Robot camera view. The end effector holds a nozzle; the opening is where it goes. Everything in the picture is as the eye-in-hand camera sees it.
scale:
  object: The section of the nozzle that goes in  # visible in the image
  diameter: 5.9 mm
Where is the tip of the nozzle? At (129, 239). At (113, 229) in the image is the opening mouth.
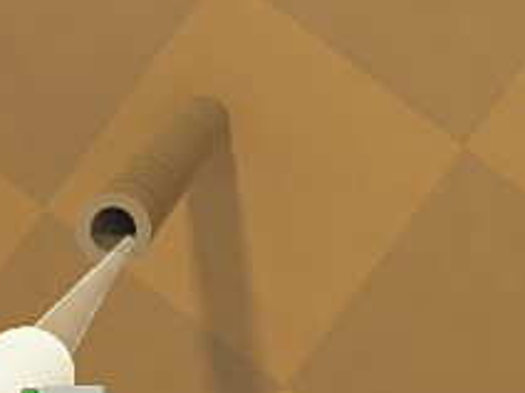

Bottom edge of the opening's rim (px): (113, 252)
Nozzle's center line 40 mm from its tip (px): (27, 373)
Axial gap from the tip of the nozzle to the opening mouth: 4.6 mm
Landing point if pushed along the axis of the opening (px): (138, 228)
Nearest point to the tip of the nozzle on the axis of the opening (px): (103, 240)
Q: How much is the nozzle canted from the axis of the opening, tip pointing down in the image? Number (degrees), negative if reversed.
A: 0
